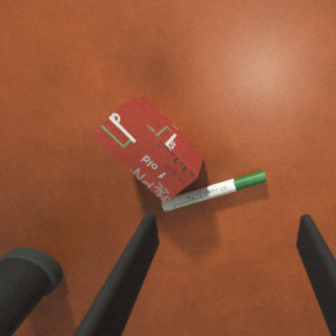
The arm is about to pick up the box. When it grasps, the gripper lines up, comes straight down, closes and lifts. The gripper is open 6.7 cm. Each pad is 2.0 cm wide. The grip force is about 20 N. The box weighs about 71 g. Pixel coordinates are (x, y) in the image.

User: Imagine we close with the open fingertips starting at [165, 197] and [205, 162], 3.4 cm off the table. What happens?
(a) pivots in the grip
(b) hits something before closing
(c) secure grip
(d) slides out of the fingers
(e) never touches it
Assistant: c
